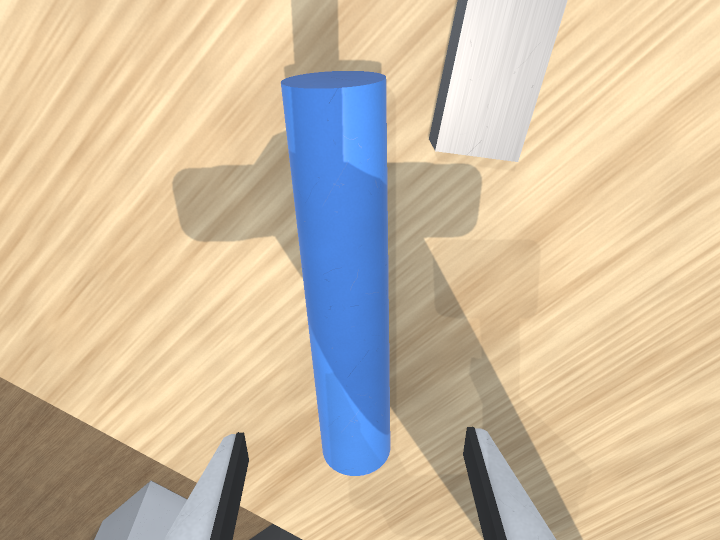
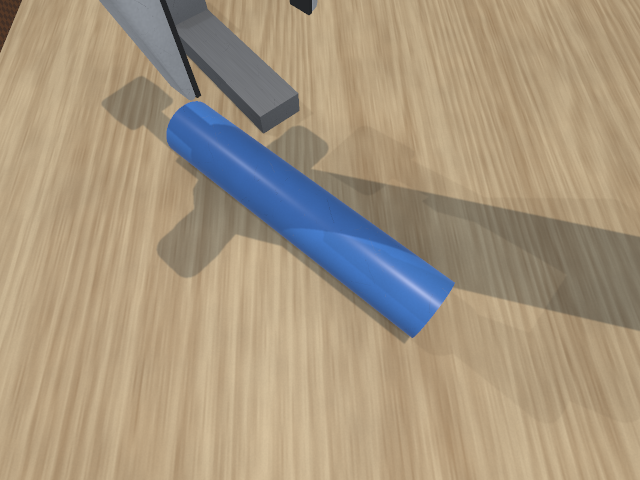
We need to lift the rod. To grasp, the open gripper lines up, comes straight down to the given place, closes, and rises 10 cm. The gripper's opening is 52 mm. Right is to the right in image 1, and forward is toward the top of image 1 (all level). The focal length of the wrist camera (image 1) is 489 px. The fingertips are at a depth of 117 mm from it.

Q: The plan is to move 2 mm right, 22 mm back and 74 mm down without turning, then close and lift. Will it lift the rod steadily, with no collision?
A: No.
